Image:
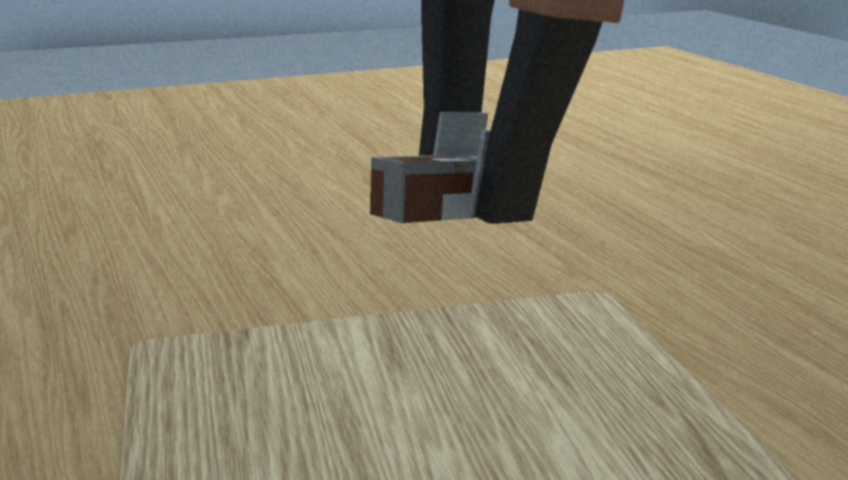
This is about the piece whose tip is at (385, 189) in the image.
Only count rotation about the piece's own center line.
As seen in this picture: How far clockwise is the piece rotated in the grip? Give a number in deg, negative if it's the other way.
-11
